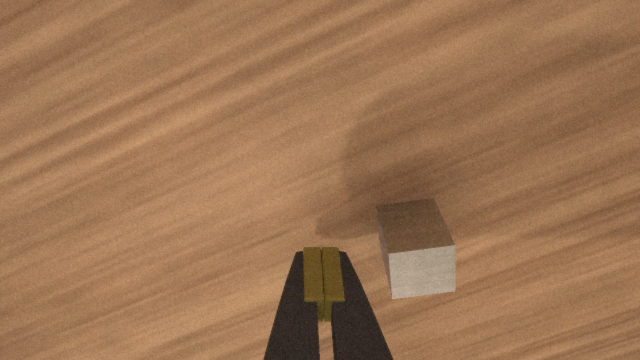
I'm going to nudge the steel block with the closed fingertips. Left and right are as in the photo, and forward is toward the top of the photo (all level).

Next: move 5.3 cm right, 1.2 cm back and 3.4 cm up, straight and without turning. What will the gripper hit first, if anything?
The steel block

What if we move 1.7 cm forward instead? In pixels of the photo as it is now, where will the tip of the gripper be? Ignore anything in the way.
(320, 219)
